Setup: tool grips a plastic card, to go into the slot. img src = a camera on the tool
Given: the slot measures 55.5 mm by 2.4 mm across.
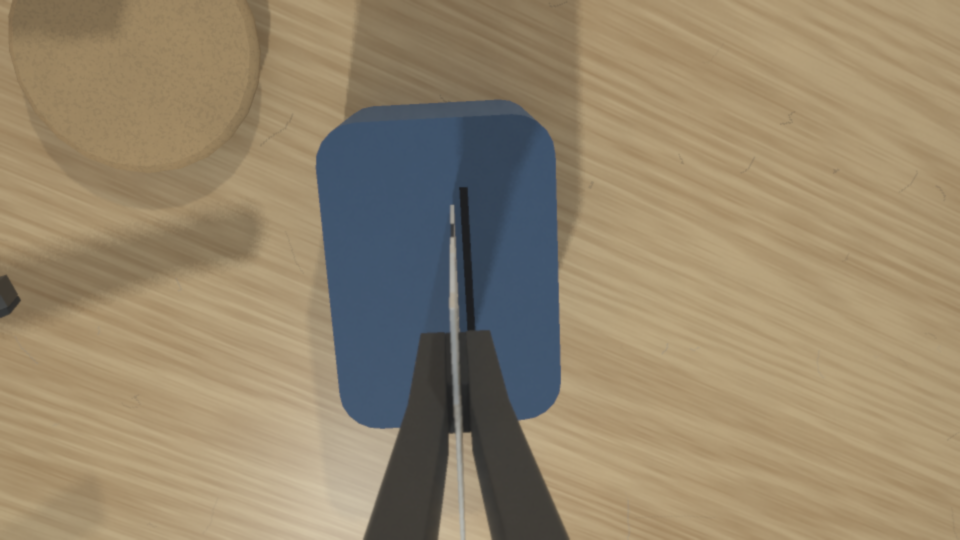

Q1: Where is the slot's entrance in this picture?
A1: (468, 282)
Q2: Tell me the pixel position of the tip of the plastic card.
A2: (456, 297)
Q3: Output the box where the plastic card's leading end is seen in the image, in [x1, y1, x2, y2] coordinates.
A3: [450, 209, 461, 380]
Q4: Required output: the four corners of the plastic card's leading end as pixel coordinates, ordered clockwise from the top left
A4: (450, 209), (454, 209), (461, 380), (458, 380)
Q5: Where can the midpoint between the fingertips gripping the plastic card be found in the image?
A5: (456, 355)
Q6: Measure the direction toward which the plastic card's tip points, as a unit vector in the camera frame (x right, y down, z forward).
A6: [-0.03, -0.29, 0.96]
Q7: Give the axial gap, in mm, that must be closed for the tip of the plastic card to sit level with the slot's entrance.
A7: 1.8 mm
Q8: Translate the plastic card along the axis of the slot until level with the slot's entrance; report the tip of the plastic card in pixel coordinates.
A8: (456, 295)
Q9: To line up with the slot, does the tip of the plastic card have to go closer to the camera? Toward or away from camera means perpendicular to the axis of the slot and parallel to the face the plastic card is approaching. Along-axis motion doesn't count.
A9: Yes
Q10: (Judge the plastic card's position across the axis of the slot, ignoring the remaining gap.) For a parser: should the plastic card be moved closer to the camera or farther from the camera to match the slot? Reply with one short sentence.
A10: It should be moved closer to the camera.
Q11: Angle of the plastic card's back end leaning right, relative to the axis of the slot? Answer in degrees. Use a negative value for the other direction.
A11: 0
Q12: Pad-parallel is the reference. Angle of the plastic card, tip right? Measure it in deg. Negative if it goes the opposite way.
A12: 1
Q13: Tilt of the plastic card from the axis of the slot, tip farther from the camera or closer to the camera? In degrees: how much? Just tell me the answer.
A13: 1° closer
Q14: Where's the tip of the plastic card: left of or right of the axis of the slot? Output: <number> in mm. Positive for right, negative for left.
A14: -3.8
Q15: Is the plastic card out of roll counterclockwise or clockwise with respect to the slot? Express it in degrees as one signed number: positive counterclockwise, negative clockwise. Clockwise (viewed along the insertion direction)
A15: -1
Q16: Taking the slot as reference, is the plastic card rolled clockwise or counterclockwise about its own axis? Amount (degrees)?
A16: 1° clockwise
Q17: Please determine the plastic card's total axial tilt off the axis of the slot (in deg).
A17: 1
